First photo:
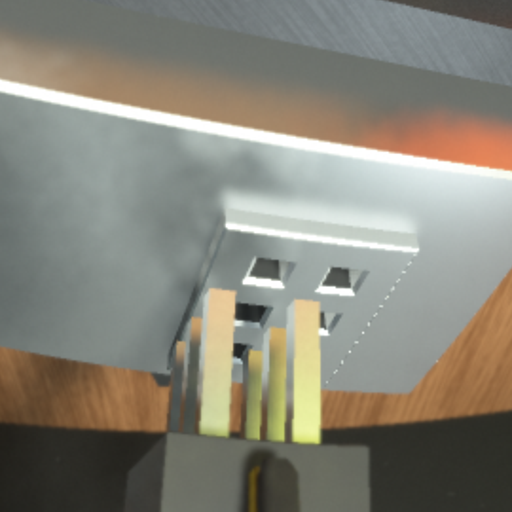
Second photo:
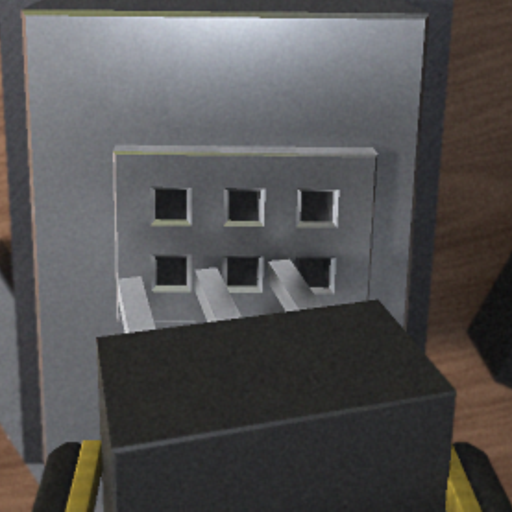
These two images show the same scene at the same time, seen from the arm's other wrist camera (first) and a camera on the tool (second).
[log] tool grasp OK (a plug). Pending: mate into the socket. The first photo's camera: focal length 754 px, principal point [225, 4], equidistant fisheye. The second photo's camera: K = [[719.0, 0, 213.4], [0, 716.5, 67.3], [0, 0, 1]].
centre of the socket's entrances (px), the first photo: [283, 319]
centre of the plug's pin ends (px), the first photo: [240, 327]
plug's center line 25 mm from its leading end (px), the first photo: [232, 487]
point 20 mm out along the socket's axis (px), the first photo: [291, 425]
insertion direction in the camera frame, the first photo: [-0.02, -0.53, 0.85]
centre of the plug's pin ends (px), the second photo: [206, 313]
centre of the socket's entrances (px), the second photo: [243, 241]
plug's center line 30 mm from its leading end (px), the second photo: [261, 449]
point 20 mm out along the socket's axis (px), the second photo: [247, 306]
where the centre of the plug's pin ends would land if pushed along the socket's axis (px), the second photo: [207, 291]
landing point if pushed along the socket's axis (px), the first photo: [238, 292]
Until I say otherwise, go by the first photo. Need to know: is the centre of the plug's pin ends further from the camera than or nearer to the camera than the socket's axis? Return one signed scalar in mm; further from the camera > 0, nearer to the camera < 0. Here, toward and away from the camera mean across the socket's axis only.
-9
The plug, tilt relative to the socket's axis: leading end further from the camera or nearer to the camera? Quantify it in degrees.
nearer, 13°
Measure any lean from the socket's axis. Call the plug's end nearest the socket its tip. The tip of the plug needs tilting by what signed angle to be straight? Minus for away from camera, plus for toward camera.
-13°
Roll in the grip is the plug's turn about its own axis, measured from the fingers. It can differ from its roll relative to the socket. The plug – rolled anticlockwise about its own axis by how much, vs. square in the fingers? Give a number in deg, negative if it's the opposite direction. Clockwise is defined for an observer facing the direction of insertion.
0
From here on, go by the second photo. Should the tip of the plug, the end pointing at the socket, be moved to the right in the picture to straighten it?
Yes
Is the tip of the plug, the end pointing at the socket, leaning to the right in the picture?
No
